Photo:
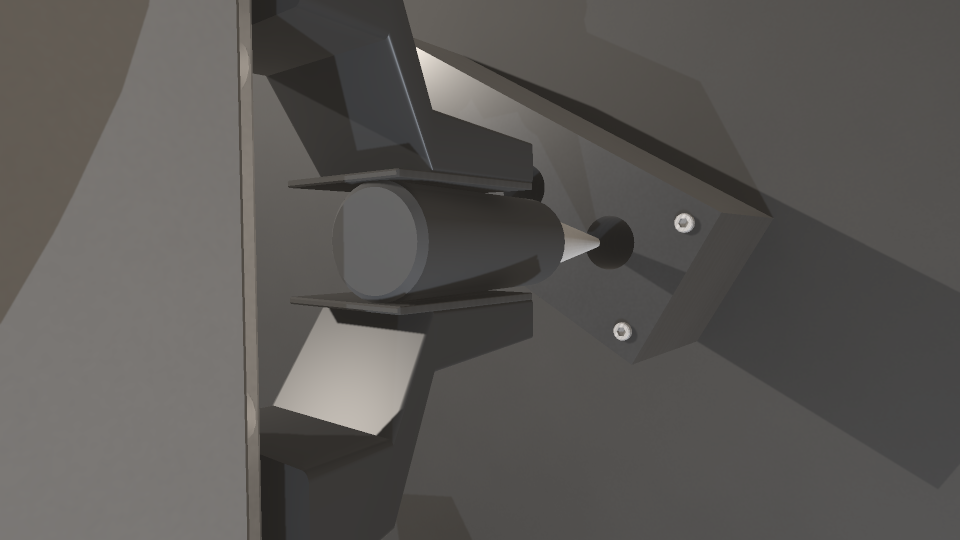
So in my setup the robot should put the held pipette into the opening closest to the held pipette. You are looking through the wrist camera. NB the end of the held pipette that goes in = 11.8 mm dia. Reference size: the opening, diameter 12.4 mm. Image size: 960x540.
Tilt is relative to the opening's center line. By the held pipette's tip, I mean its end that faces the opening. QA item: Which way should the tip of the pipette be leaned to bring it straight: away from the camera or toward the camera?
The tip should be leaned 7.1° toward the camera.

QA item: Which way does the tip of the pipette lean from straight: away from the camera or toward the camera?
The tip leans 7.1° away from the camera.

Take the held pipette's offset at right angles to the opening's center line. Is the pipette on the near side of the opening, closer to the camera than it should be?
No
